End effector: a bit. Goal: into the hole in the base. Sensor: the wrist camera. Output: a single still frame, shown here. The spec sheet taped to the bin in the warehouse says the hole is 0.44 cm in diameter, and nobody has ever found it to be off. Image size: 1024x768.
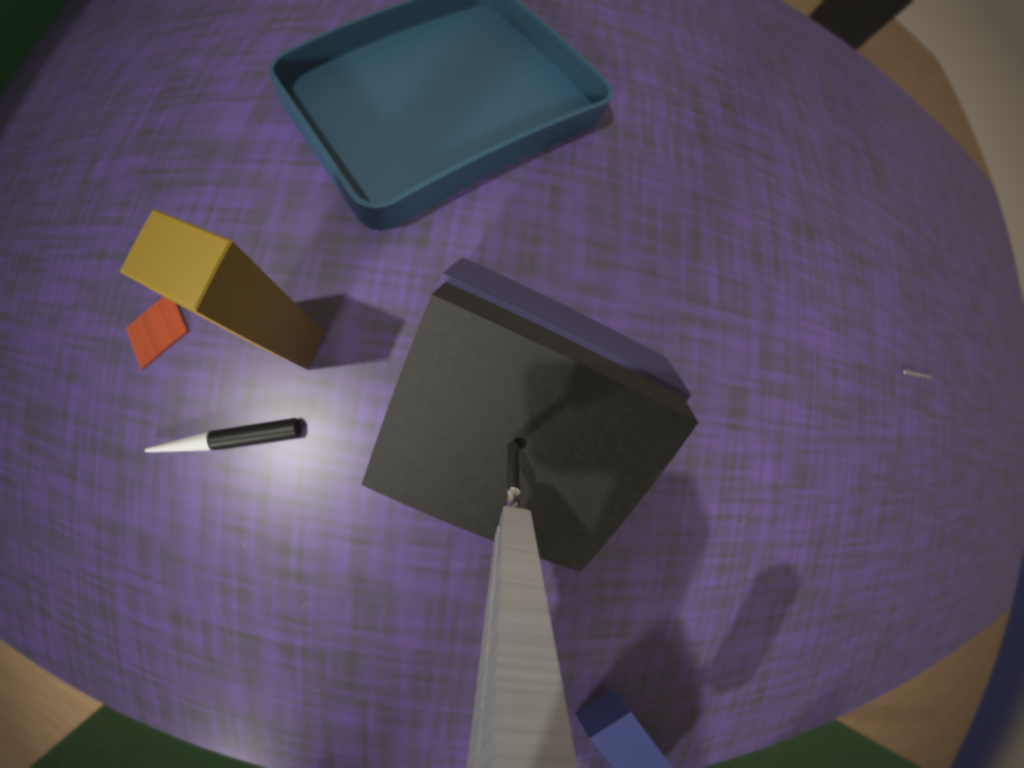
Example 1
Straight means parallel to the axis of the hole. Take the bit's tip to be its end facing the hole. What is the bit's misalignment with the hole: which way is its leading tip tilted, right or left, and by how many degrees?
Left, 4 degrees
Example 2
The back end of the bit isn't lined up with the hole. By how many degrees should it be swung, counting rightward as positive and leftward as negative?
-4°
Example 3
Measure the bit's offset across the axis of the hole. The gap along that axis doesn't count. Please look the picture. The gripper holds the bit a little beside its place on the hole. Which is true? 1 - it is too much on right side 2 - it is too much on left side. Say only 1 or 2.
2
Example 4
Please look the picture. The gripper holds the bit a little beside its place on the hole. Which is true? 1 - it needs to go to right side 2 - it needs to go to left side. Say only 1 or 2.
1
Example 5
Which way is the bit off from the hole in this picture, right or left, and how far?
Left, 2.0 mm
